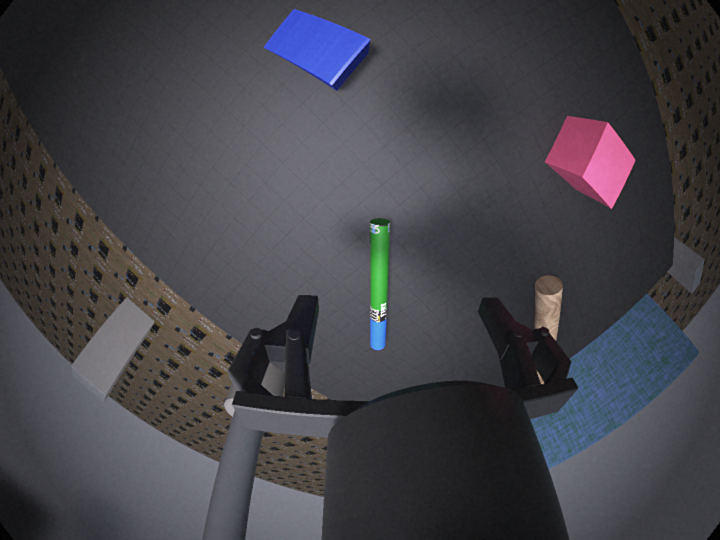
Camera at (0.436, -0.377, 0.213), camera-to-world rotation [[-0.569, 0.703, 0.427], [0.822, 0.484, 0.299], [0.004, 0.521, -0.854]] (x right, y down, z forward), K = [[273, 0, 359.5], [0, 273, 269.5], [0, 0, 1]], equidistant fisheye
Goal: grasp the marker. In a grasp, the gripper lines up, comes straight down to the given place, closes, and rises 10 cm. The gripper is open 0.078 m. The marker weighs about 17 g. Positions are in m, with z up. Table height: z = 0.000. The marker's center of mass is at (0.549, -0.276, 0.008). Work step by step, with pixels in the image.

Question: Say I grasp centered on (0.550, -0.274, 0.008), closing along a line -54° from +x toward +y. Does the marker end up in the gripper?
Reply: Open fingertips: (338, 295) and (421, 293)
Their height above the table: 0.008 m
Way in: clear.
The fingers overlap it by 0.008 m from their tips.
Width at the pads: 0.015 m
Once gripped, the pads press on it about 5° from head-on.
Weight: about 17 g
Center of mass: (379, 292), 0.002 m horizontally from the middle of where it's gripped
The pads can hold that.
Answer: Yes.
